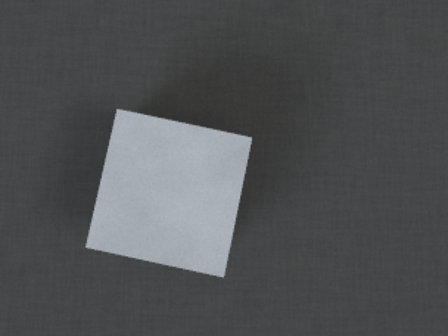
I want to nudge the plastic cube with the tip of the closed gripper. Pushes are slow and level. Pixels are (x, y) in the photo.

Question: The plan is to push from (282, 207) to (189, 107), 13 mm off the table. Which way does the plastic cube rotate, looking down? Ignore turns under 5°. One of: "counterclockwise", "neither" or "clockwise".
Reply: counterclockwise
